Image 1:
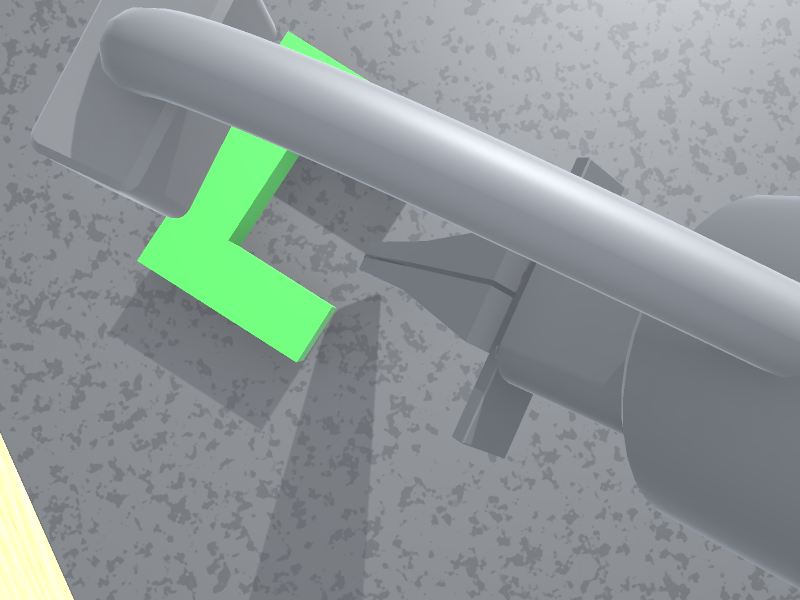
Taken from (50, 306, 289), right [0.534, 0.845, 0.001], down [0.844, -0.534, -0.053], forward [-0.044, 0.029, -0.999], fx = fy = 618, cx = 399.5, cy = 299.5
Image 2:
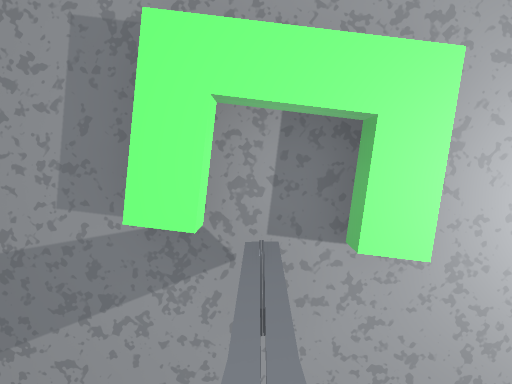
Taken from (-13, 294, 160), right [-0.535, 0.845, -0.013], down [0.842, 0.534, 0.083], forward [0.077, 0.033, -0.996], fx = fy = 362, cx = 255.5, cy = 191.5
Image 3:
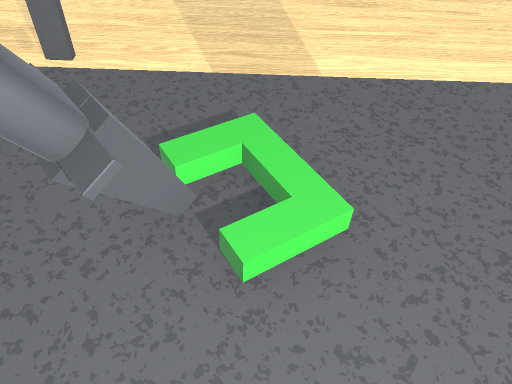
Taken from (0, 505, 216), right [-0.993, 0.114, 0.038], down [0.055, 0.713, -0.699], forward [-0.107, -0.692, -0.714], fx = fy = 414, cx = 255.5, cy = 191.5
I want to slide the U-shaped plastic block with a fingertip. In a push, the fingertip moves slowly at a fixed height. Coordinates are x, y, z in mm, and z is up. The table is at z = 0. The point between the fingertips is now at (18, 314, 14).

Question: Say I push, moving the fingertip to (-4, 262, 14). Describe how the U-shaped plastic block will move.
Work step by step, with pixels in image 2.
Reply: The push goes from (262, 253) to (181, 139).
In image 2, it goes mostly up.
The center of mass is at (290, 120).
The push's line passes left of the center of mass.
Pushing up, left of the center of mass, turns it clockwise.
Answer: It slides, and turns clockwise by about 20° (seen from above).
